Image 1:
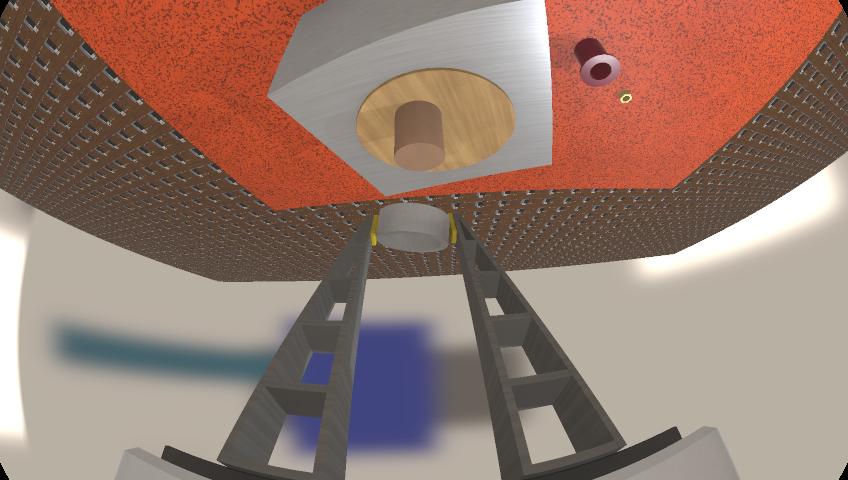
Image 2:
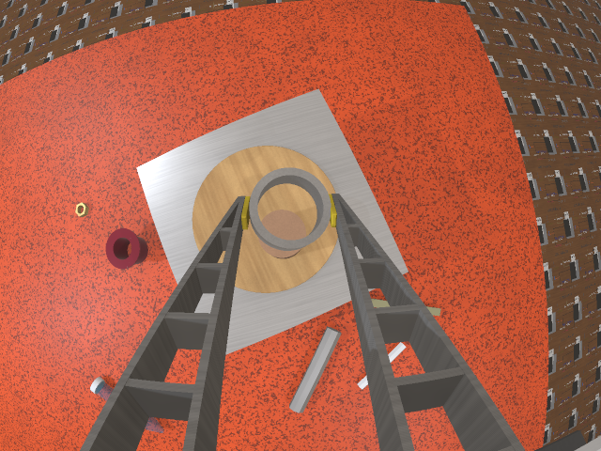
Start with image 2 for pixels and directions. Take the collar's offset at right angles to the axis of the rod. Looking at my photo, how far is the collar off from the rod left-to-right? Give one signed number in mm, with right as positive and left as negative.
+3.2 mm

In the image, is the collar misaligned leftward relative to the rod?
No

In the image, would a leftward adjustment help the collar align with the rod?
Yes

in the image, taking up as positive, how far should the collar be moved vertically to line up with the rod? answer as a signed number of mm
-6.3 mm

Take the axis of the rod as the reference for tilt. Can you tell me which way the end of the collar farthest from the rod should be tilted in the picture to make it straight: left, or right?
Left

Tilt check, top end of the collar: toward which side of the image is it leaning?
Right
